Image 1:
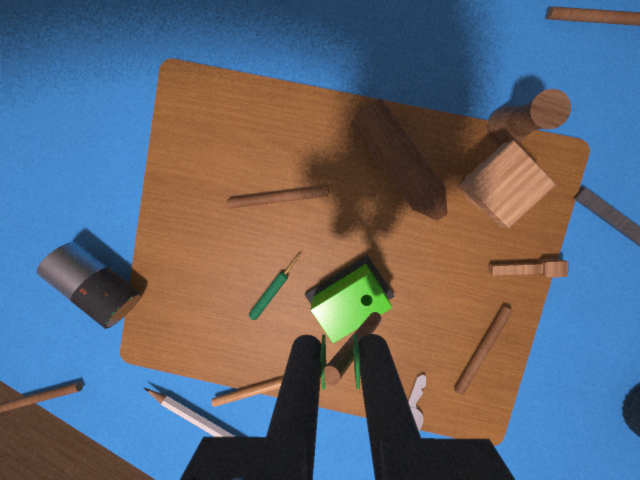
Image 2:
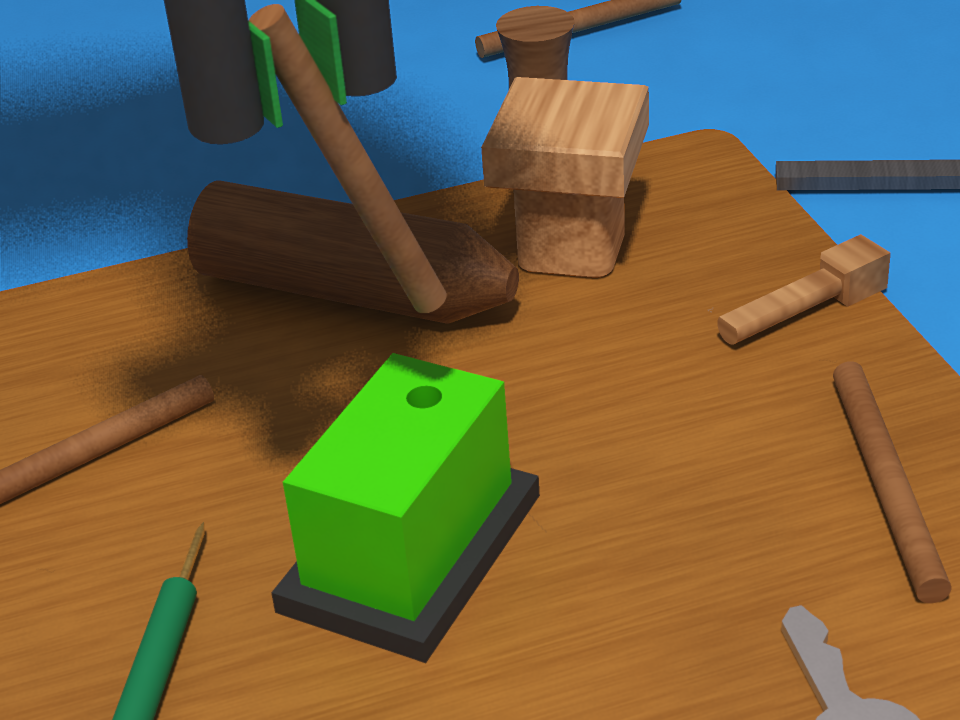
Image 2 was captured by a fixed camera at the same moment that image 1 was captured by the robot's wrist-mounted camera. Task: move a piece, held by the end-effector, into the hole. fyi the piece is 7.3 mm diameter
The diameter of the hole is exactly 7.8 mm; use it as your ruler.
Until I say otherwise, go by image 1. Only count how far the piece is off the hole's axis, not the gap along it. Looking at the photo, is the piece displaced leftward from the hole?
No
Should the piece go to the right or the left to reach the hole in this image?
The left
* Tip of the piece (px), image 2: (430, 300)
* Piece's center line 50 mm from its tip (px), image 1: (349, 351)
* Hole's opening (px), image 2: (424, 396)
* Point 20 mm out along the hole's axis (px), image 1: (369, 310)
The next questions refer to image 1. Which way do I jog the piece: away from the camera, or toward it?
toward
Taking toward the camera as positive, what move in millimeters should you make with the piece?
3 mm
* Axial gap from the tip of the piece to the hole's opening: 26 mm
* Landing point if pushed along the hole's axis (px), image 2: (440, 398)
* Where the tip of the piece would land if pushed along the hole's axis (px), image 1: (370, 303)
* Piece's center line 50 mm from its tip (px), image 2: (324, 118)
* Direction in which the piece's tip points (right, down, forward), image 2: [0.37, 0.65, 0.66]
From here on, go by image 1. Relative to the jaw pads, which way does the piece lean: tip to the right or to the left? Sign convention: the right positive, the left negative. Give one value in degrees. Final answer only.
19.5
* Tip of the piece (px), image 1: (375, 318)
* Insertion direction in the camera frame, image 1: [0.06, -0.11, 0.99]
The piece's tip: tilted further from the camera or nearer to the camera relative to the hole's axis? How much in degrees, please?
Further, 8.8 degrees
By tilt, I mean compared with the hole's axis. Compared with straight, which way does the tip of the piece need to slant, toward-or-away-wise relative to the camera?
Toward the camera
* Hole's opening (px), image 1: (366, 300)
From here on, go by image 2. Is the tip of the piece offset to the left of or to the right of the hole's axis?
Right
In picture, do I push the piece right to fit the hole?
No
